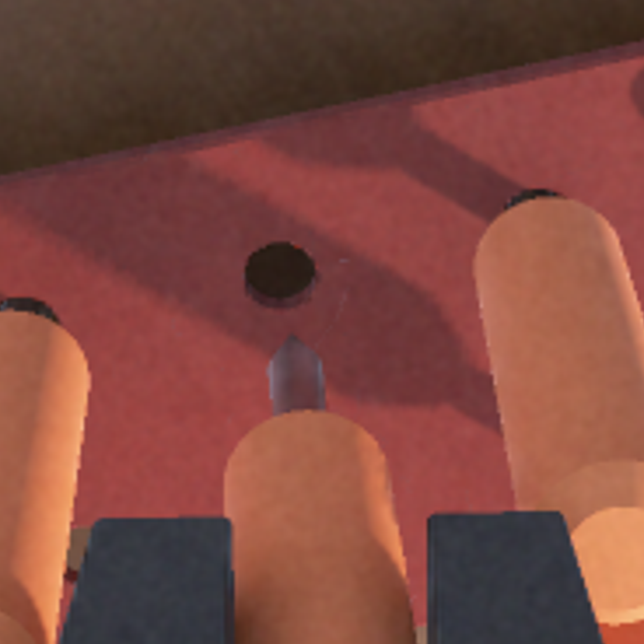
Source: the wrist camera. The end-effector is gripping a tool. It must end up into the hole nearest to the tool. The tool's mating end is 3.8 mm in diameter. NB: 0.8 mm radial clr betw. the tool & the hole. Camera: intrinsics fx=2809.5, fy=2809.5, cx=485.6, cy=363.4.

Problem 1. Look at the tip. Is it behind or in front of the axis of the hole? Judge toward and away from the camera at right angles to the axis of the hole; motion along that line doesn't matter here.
Behind
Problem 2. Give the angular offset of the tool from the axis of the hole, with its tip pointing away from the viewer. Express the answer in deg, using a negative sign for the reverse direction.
0
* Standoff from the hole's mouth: 9.1 mm
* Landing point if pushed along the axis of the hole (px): [290, 290]
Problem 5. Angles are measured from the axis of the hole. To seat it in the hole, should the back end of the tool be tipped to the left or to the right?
left
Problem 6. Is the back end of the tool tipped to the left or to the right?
right
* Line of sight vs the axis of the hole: 22°
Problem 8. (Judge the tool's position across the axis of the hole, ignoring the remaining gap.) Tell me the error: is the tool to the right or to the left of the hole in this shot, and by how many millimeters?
To the right, 0.8 millimeters
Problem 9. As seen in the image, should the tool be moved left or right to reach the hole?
Left
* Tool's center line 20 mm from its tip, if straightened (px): [295, 458]
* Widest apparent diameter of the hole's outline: 73 px
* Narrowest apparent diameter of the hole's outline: 67 px
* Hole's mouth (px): [280, 277]
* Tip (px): [292, 337]
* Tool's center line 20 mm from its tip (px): [304, 458]
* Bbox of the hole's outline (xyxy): [244, 244, 316, 311]
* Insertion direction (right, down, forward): [-0.07, -0.41, 0.91]
